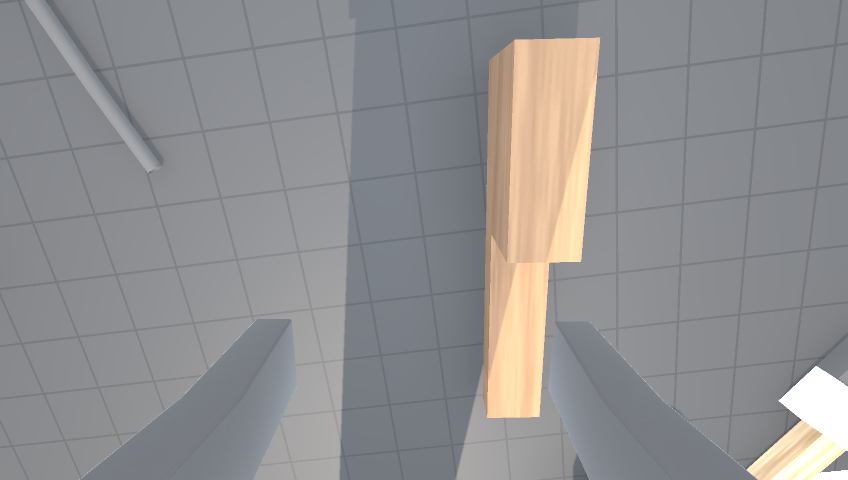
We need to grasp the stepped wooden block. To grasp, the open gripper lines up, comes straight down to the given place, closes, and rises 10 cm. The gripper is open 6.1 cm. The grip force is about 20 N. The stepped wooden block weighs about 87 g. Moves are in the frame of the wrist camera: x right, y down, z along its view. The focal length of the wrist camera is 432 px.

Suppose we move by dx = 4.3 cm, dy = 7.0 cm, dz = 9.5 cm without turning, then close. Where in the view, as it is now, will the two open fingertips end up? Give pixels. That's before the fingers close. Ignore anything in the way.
[451, 452] and [584, 453]

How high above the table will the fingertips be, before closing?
3.7 cm

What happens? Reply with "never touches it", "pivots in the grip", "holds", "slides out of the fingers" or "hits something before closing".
never touches it

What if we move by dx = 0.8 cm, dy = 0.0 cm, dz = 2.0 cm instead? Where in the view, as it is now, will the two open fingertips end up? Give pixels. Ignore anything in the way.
[343, 335] and [558, 336]

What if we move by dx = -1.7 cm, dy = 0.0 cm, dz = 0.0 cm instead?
[223, 354] and [480, 356]

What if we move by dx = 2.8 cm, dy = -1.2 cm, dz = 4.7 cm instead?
[415, 283] and [591, 284]

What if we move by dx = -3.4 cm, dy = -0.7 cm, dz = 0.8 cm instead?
[173, 317] and [410, 319]

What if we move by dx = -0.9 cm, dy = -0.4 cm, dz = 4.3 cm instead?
[306, 307] and [486, 308]

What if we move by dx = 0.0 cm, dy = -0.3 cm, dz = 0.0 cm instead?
[294, 343] and [551, 345]

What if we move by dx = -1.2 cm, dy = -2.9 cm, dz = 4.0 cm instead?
[293, 233] and [478, 234]

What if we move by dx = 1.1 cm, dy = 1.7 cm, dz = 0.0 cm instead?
[340, 424] and [597, 426]
